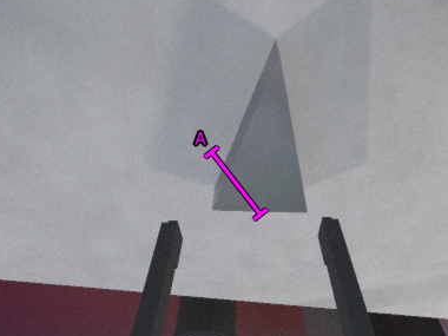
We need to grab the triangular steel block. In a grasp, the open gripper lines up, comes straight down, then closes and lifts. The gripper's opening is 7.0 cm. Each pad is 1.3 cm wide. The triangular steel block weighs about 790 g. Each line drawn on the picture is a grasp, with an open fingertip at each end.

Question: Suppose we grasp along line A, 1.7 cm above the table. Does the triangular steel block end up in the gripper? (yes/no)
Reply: no
